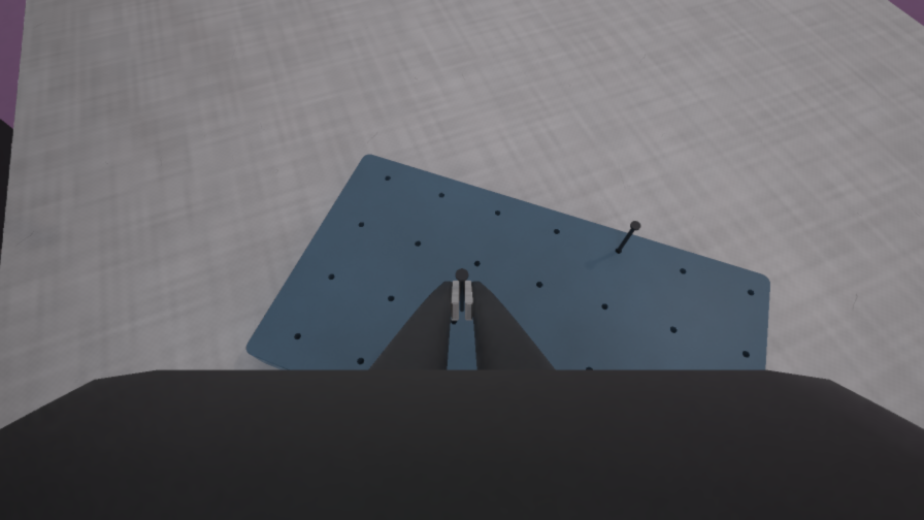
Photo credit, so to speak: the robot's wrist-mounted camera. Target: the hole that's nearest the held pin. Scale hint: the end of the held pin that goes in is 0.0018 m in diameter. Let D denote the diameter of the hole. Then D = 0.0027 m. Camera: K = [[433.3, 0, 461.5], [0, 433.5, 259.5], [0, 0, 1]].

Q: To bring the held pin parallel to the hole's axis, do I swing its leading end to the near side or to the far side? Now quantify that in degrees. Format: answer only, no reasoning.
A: 0 deg
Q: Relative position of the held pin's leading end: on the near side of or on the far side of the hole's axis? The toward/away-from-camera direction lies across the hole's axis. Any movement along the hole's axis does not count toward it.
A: near side
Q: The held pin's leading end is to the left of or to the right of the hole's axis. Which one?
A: right
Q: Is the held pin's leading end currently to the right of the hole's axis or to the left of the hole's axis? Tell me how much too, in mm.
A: 3 mm right
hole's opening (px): [453, 321]
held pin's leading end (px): [461, 311]
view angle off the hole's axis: 19 deg
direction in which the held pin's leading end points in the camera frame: [0.00, 0.46, 0.89]
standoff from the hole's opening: 16 mm
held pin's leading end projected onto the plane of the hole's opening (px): [461, 326]
